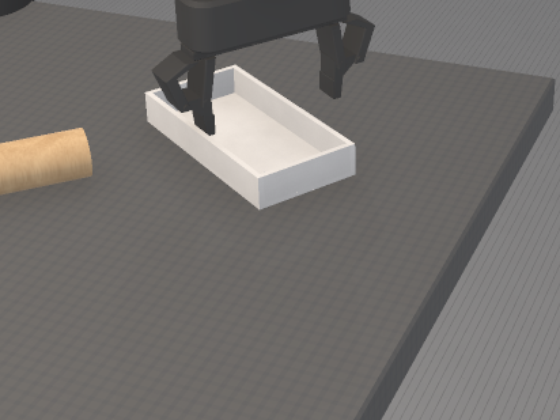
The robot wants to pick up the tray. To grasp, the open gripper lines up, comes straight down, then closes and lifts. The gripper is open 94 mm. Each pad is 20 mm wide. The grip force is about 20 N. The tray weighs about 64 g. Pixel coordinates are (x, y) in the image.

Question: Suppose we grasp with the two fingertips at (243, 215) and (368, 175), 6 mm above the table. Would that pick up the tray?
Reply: No
